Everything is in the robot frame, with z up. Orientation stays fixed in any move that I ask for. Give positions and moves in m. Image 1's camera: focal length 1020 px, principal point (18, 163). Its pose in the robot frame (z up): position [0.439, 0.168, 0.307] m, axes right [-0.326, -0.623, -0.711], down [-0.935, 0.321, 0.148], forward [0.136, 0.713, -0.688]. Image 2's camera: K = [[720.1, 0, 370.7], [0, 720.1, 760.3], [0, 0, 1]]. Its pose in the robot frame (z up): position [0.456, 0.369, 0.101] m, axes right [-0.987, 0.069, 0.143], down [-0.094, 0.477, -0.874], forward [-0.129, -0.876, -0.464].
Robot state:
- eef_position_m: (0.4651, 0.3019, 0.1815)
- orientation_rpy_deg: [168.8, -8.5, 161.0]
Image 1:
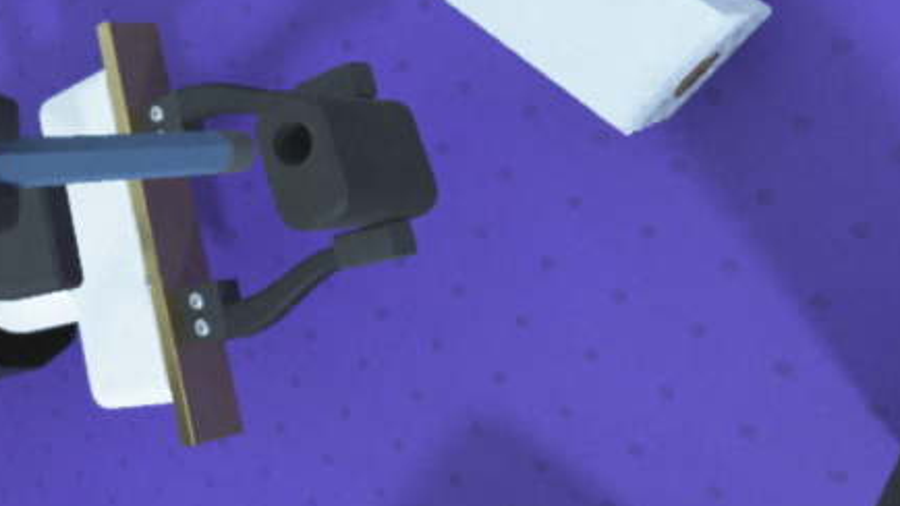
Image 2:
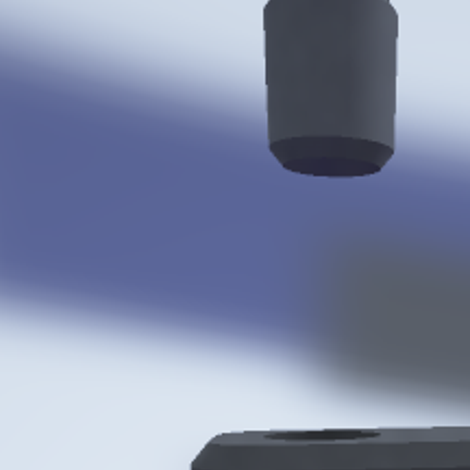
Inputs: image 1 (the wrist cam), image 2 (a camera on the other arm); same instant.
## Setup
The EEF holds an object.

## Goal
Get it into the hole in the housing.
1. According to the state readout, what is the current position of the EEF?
(0.4651, 0.3019, 0.1815)

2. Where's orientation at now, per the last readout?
[168.8, -8.5, 161.0]
